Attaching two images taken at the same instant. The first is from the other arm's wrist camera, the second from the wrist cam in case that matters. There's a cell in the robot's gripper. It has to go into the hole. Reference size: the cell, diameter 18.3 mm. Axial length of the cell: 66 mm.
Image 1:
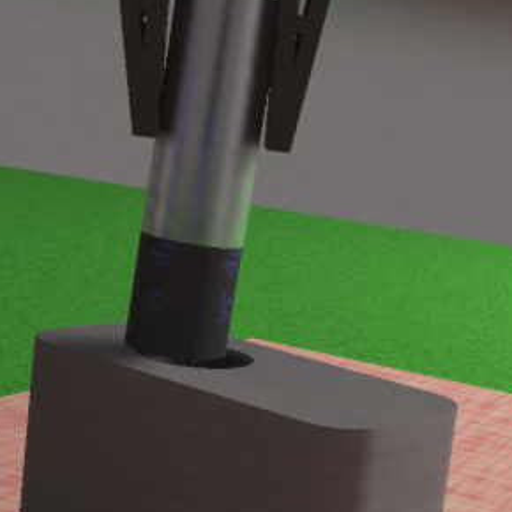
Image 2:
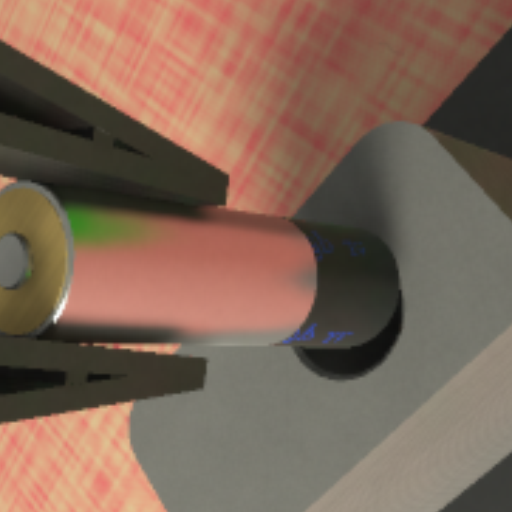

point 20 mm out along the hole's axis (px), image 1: (207, 247)
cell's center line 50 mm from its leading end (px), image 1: (217, 77)
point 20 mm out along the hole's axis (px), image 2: (262, 301)
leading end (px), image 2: (347, 287)

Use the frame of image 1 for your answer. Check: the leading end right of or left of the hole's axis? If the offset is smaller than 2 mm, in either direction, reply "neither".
left

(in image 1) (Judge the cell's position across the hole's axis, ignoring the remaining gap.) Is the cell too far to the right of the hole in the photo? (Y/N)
N
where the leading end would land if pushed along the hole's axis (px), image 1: (174, 352)
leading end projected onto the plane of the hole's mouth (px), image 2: (349, 287)
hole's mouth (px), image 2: (342, 311)
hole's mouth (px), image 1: (195, 354)
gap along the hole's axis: 0.001 m
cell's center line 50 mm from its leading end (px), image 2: (112, 269)
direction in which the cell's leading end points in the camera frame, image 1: [-0.19, 0.97, 0.15]
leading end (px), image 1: (175, 349)
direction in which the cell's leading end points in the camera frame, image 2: [0.74, -0.03, 0.67]
